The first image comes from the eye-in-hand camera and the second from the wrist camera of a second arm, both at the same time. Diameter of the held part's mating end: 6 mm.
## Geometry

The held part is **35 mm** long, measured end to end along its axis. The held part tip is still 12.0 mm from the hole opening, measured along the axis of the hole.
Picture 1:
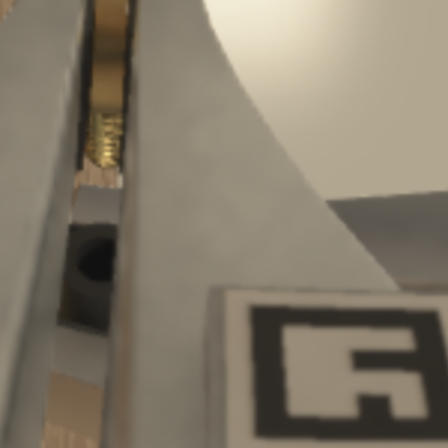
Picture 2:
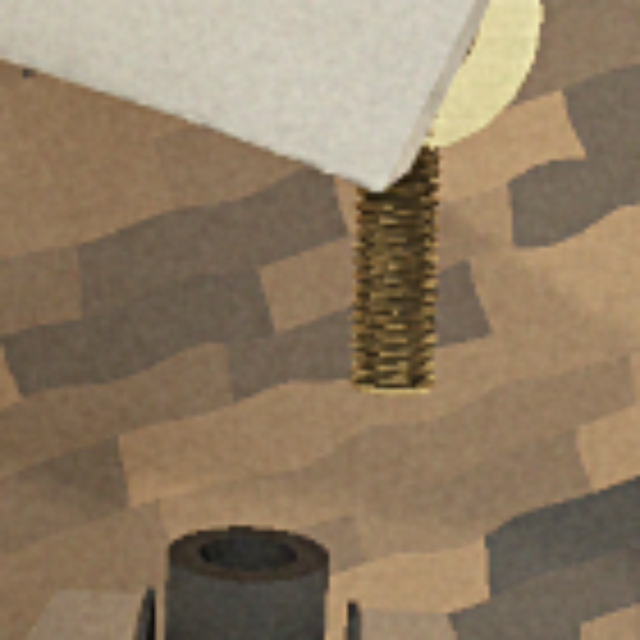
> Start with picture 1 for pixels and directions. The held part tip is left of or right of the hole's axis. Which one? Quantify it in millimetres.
0.1 mm right
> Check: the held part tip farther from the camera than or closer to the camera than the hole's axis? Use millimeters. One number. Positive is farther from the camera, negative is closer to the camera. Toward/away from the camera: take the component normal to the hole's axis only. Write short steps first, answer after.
Picture 1: leading end at (108, 150), hole at (101, 259)
Picture 2: leading end at (391, 385), hole at (248, 553)
Let g be the gap along the axis, d the offset away from picture 1's camera, and s the offset to the right in picture 1
s ≈ 0.1 mm
In picture 1 it looks 14.0 mm out along the axis: 0.47 g + 0.88 d = 14.0
In picture 2 it looks 11.8 mm out along the axis: 0.94 g + 0.06 d - 0.34 s = 11.8
Solving: g = 12.0 mm, d = 9.5 mm
=> 9.5
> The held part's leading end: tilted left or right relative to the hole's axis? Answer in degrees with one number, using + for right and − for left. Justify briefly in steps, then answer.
Leading end at (108, 150)
30 mm back along its center line: (111, 8)
If it were straight, that would be at (114, 5)
The difference has a component of 3.0 px left
At about 9.1 px/mm, that's 3.0 / 9.1 = 0.3 mm
Its rear end leans asin(0.3 / 30) = 1° that way, so its leading end points right
=> 1
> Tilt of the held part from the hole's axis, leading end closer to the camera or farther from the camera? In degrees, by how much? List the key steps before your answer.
If it were straight, the held part would be seen about 32° from end-on
It's seen about 31° from end-on
Its rear end leans 32 - 31 = 1° closer to the camera, so its leading end points farther from the camera
=> 1 degree farther
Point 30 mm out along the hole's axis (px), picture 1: (107, 136)
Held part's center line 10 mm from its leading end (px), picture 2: (396, 241)
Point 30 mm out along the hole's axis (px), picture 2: (263, 122)
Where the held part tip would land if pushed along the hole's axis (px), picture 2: (382, 550)
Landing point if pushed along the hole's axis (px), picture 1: (105, 197)
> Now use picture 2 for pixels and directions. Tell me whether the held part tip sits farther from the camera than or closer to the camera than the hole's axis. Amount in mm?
1.8 mm farther
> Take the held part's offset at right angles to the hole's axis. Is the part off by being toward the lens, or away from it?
Away from the lens, 1.8 mm.
